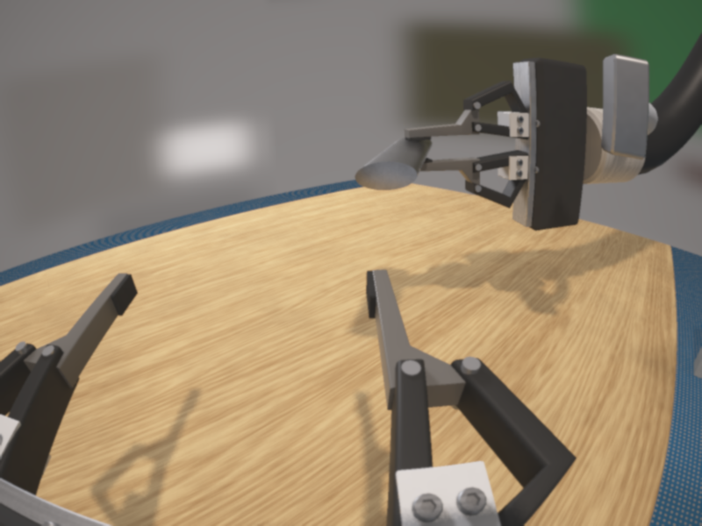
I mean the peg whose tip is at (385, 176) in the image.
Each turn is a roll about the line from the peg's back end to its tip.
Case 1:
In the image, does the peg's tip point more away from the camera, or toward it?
Toward

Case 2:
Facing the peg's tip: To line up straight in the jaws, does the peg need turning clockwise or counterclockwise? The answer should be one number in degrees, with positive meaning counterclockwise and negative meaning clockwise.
-2
